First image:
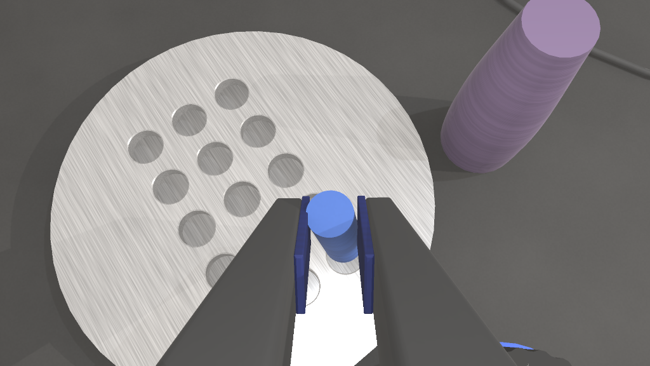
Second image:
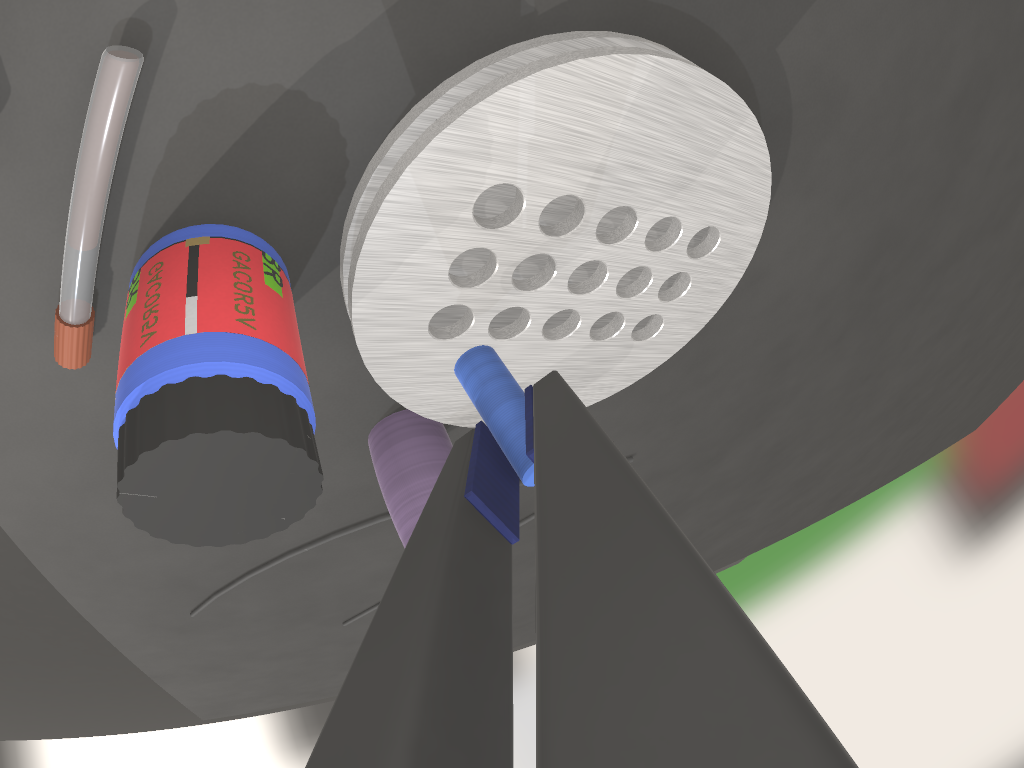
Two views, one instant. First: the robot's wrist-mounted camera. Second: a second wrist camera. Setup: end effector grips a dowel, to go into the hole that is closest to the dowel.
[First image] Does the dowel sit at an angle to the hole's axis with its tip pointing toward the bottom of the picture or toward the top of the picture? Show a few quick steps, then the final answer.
Tip at (343, 243)
30 mm back along its center line: (331, 217)
If it were straight, that would be at (345, 221)
The difference has a component of 3.7 px toward the top of the picture
At about 4.13 px/mm, that's 3.7 / 4.13 = 0.9 mm
Its tail end leans asin(0.9 / 30) = 2° that way, so its tip points toward the bottom of the picture
Final answer: Down
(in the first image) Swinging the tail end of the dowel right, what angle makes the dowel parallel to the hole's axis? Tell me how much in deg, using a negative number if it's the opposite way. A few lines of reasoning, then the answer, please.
Tip at (343, 243)
30 mm back along its center line: (331, 217)
If it were straight, that would be at (345, 221)
The difference has a component of 13.7 px left
At about 4.22 px/mm, that's 13.7 / 4.22 = 3.2 mm
Its tail end leans asin(3.2 / 30) = 6° that way, so its tip points right
Final answer: 6
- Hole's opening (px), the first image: (345, 254)
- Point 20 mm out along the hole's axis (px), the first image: (346, 243)
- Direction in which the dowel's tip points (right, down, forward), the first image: [0.13, 0.32, 0.94]
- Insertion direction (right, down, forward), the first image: [0.02, 0.29, 0.96]
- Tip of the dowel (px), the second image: (475, 363)
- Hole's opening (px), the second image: (451, 323)
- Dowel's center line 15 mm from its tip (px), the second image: (503, 406)
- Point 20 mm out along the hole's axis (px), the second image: (477, 380)
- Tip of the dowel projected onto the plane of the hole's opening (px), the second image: (456, 322)
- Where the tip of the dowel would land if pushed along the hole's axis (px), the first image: (342, 251)
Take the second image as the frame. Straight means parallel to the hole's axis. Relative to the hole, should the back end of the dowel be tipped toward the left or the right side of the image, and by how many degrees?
Toward the left side, 6 degrees
